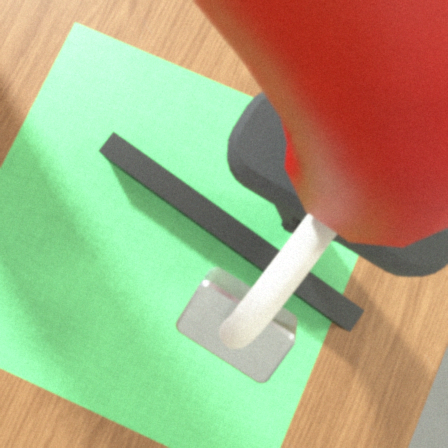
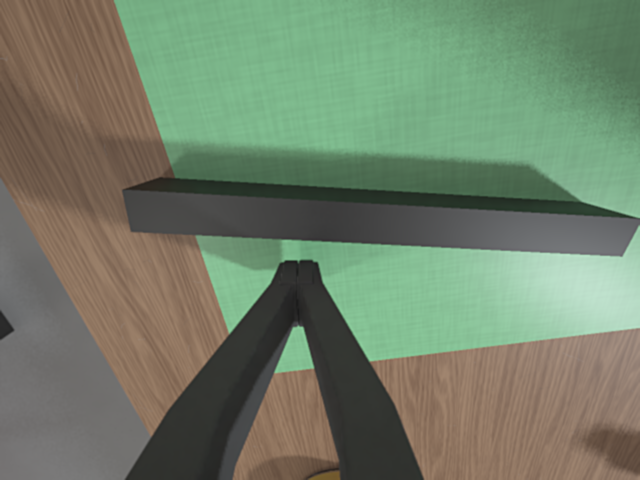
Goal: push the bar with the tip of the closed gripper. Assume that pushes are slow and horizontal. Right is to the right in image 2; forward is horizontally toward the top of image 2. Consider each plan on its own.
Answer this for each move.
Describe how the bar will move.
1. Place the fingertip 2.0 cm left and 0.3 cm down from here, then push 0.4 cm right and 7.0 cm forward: It slides, and turns clockwise by about 25° (seen from above).
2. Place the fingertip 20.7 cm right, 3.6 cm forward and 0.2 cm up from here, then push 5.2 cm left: It slides along with almost no turn.
